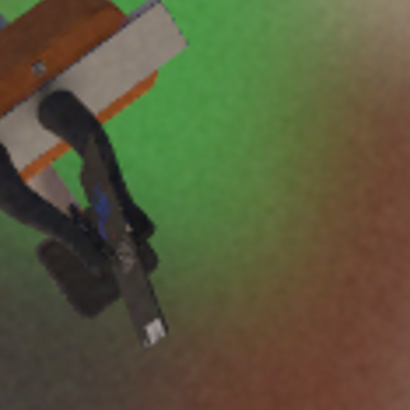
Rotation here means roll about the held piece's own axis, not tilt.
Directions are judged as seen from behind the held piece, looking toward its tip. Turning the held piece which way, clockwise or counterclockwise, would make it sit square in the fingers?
clockwise
